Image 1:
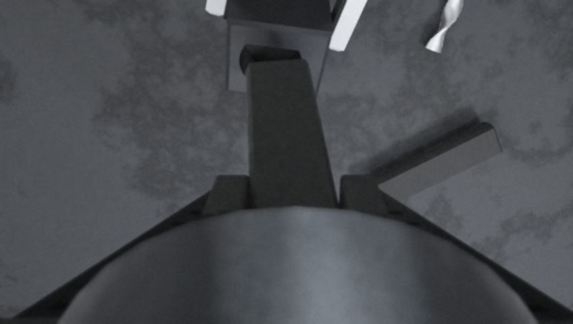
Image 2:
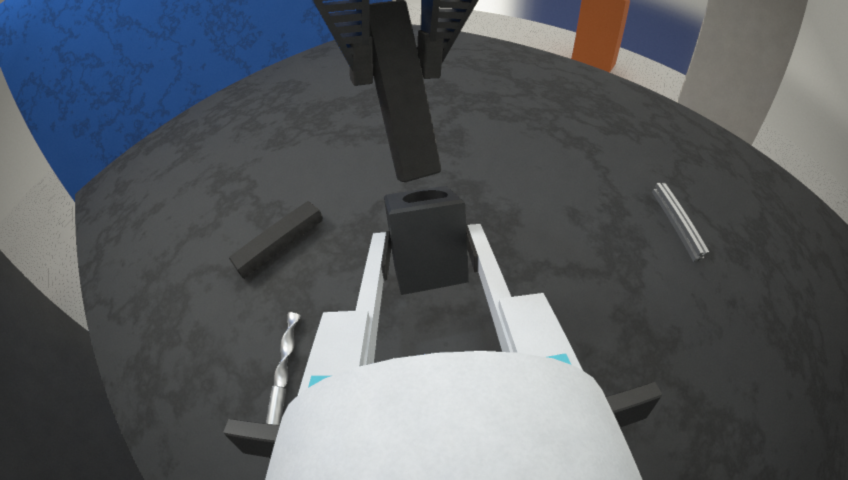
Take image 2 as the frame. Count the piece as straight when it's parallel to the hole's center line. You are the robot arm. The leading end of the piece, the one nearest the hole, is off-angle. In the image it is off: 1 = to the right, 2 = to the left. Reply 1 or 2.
1

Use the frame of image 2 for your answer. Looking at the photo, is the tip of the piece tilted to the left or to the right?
To the right.

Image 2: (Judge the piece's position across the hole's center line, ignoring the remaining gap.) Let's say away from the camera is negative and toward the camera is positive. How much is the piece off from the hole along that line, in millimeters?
+5.0 mm

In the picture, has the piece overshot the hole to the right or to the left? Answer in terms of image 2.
It has overshot to the left.

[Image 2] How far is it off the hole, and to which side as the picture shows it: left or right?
1.8 mm to the left

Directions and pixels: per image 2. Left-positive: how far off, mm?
1.8 mm
